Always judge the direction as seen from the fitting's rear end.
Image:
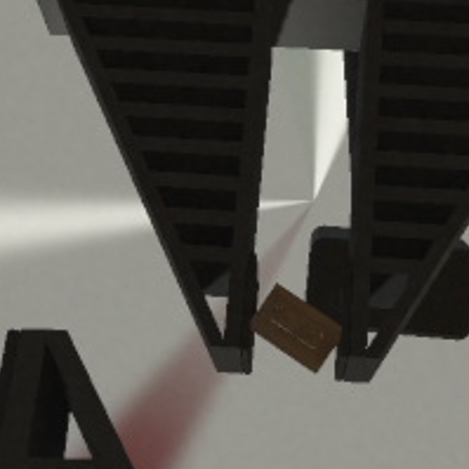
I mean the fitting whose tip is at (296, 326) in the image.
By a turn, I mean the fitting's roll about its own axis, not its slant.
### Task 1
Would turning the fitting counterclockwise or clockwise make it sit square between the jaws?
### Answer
clockwise
